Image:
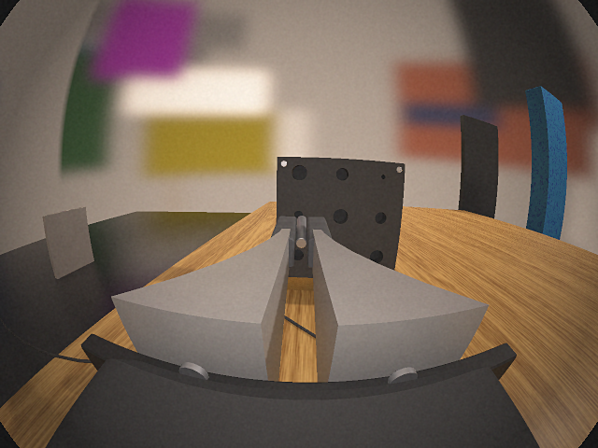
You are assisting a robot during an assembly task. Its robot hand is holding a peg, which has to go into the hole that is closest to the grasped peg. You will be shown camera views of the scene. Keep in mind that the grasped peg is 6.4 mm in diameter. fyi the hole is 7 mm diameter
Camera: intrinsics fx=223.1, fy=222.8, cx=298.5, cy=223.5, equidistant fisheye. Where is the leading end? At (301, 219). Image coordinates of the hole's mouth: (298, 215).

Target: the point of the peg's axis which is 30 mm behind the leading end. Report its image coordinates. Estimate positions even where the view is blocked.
(301, 238)
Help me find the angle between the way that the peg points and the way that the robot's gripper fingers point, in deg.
6°
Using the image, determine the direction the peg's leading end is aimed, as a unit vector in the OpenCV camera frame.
[0.02, -0.39, 0.92]
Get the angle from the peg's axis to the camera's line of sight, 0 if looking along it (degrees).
22°
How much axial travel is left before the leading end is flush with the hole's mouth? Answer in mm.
Hard to tell when looking along the axis: probably 8 to 27 mm. A look from the side would help.
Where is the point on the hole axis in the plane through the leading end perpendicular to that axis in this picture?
(296, 219)
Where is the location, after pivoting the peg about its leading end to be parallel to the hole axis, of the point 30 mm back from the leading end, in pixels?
(299, 229)
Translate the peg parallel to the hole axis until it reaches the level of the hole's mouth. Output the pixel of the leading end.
(302, 215)
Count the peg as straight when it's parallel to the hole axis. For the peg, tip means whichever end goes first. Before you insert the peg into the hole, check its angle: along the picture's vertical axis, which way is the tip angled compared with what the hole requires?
Up
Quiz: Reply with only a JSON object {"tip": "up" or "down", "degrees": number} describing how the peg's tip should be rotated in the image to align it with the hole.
{"tip": "down", "degrees": 11}
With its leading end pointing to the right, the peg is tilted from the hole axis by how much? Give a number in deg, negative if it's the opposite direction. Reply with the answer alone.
-2
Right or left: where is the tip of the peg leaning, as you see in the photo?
left
